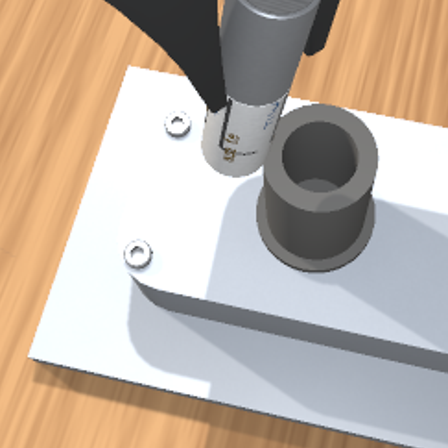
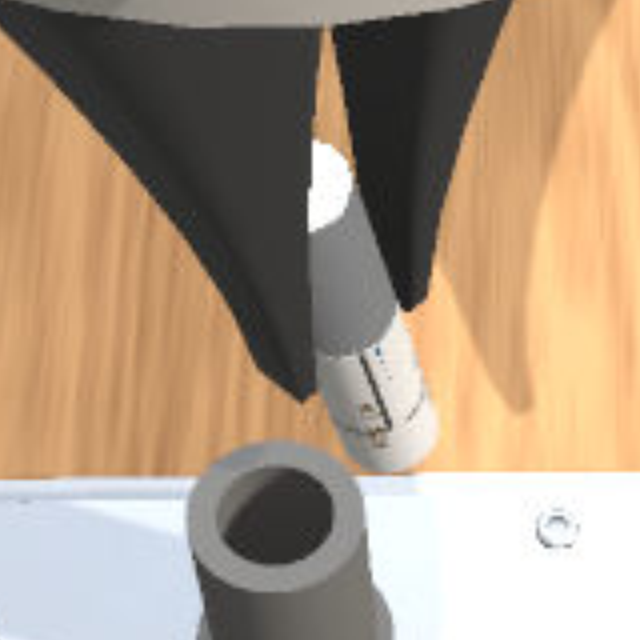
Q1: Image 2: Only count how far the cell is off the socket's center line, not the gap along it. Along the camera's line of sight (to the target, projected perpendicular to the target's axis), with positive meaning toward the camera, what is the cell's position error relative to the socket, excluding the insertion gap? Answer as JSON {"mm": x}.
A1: {"mm": -3}

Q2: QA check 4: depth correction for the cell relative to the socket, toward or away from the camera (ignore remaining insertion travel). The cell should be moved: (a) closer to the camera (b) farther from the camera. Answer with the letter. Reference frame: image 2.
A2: a

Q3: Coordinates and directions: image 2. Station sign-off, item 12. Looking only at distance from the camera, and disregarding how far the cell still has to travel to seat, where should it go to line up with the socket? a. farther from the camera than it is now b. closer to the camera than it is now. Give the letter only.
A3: b

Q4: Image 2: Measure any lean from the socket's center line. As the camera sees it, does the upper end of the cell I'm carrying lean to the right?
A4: No

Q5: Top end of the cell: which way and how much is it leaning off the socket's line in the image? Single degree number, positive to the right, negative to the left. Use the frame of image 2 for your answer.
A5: -9°

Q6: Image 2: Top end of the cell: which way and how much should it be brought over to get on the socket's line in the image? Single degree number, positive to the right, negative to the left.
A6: 9°

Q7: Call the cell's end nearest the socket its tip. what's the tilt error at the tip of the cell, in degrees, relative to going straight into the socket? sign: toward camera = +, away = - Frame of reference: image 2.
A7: -3°

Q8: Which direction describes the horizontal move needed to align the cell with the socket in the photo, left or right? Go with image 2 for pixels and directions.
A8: Left
